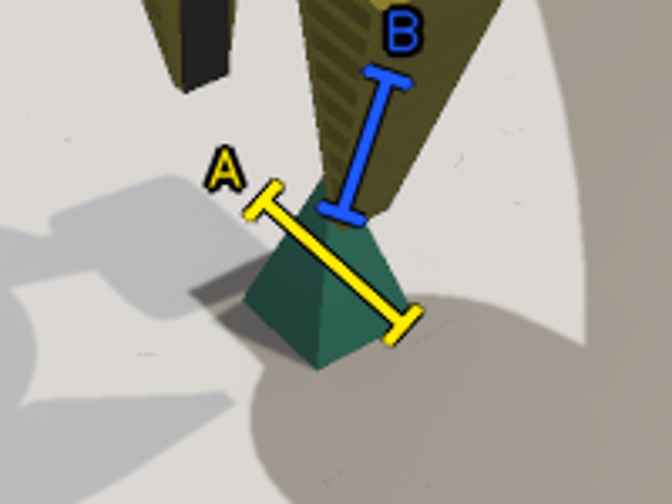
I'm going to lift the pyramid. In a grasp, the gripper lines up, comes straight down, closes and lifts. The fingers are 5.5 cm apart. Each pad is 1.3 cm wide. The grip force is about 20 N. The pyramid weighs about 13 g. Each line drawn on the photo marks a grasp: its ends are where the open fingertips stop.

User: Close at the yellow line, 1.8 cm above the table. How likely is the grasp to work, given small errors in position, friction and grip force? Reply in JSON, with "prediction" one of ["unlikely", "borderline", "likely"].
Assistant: {"prediction": "likely"}
